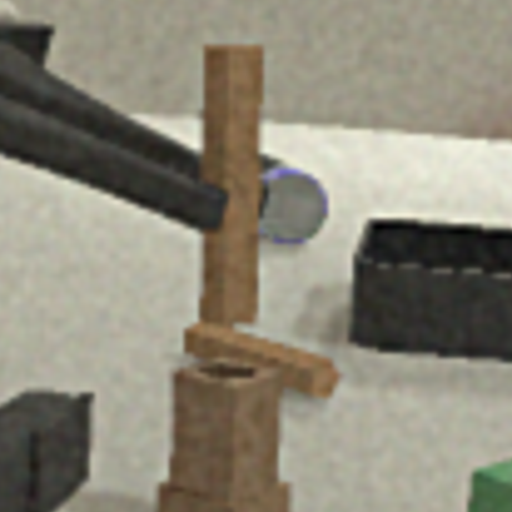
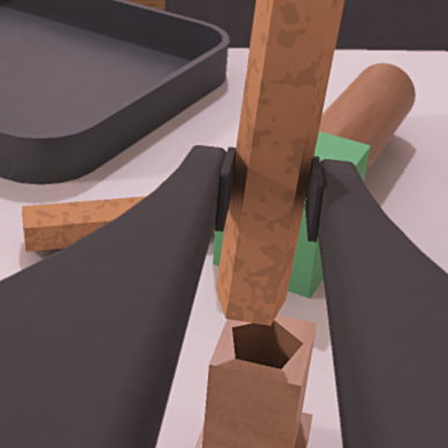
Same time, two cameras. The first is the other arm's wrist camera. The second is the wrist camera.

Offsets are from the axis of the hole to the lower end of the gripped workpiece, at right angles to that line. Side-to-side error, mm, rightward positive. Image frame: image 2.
-3.2 mm
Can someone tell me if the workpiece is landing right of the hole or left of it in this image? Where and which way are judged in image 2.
It's landing left of it.
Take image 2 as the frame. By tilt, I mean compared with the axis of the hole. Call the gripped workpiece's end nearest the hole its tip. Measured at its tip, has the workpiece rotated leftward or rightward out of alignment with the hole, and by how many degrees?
Leftward, 2.5°
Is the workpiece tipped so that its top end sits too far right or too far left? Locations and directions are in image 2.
right
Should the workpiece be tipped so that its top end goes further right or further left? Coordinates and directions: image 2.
left
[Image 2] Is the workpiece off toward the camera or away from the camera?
toward the camera
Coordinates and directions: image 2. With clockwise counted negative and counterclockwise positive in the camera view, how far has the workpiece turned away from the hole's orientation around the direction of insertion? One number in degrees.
+9.1°
